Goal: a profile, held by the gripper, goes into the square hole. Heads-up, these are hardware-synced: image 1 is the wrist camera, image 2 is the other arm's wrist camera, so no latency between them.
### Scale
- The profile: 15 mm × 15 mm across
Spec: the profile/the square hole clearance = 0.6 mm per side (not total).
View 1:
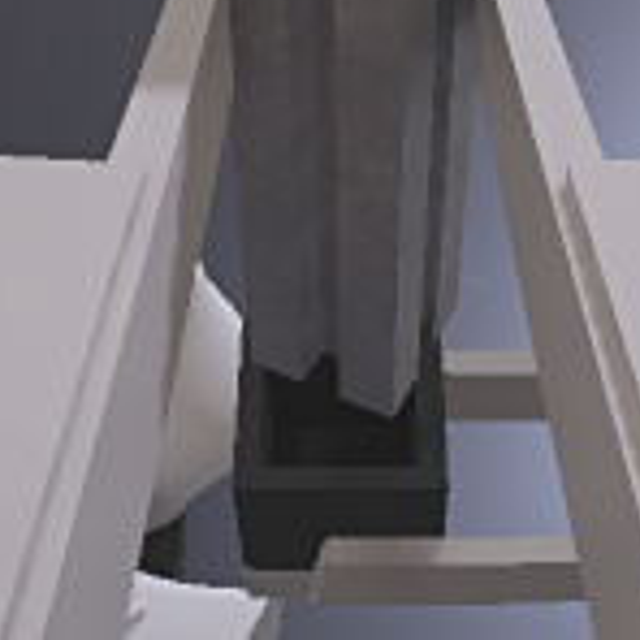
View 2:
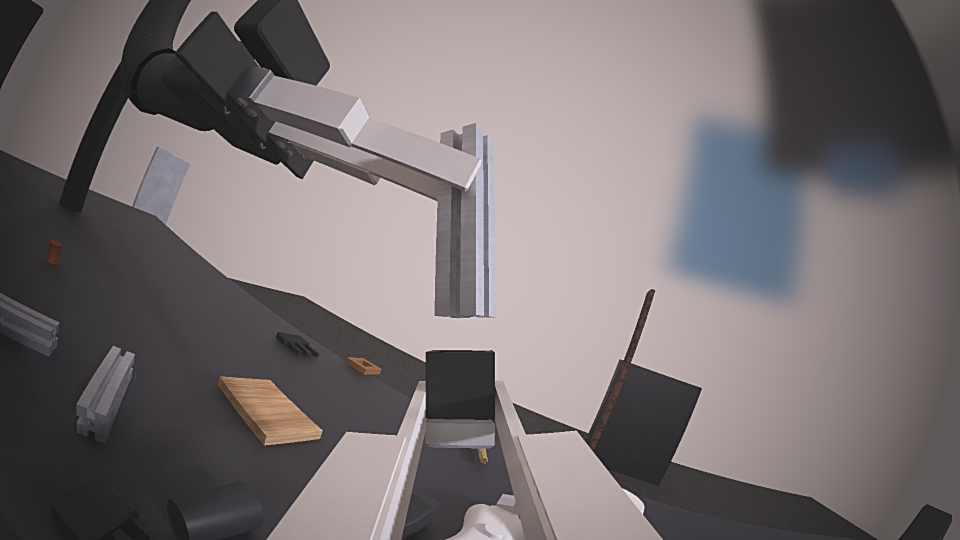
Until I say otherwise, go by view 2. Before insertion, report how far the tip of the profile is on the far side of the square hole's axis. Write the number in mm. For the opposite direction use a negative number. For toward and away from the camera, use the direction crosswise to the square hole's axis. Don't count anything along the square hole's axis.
-1.6
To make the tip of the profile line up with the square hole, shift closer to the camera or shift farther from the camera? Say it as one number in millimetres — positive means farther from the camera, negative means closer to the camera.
+1.6
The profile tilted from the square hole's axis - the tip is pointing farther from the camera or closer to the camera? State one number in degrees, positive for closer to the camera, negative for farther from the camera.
0
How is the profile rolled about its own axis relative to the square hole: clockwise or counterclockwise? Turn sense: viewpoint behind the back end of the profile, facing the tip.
clockwise
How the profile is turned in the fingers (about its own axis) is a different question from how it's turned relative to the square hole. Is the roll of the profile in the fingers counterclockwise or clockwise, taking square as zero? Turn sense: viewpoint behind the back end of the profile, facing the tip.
clockwise
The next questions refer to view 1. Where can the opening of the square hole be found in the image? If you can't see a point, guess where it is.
[340, 402]
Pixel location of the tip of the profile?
[355, 333]
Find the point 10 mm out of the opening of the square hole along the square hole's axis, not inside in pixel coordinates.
[339, 353]
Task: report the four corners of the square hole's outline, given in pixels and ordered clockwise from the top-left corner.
[264, 339], [417, 339], [422, 467], [258, 466]
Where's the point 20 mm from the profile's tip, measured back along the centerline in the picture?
[355, 215]
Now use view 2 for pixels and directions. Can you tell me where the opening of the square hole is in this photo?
[461, 351]
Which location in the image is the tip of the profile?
[465, 316]
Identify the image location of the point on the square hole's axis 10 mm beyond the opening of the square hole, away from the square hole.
[461, 321]
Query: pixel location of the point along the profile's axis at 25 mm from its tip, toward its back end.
[466, 243]
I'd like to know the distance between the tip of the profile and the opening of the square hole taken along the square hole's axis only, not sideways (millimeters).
11.5
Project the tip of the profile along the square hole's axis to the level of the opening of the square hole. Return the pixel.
[465, 351]
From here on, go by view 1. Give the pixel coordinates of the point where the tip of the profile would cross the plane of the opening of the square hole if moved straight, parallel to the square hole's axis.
[355, 391]
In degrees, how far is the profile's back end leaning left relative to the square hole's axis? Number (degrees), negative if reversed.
0
